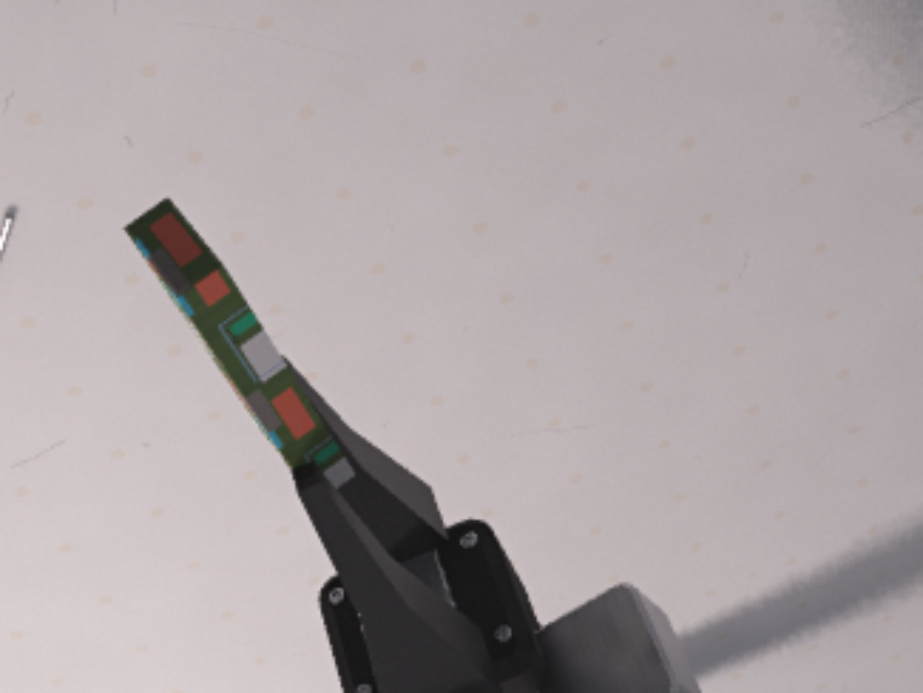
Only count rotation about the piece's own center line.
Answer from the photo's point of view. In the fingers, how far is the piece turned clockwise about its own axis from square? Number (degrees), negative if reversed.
-17
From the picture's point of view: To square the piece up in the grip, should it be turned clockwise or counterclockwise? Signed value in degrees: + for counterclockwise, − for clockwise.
-17
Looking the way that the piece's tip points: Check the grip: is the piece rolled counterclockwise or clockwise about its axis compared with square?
Clockwise
